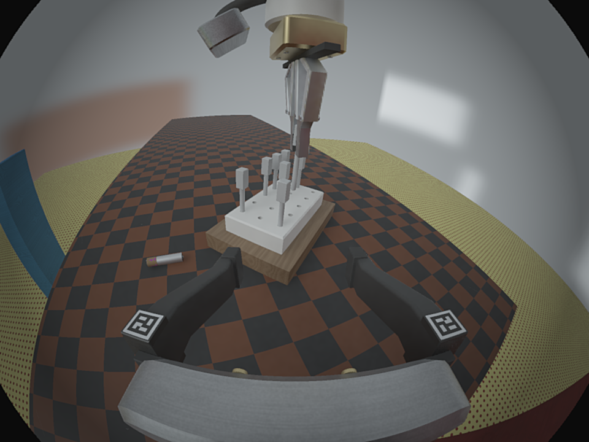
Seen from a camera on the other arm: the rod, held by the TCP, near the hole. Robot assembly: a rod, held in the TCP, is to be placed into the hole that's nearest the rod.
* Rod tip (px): (293, 190)
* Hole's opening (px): (290, 214)
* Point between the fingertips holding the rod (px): (298, 152)
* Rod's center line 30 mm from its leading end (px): (296, 164)
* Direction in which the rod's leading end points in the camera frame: [-0.11, 0.83, 0.55]
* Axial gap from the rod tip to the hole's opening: 29 mm
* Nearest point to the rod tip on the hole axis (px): (293, 192)
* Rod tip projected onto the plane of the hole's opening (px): (290, 212)
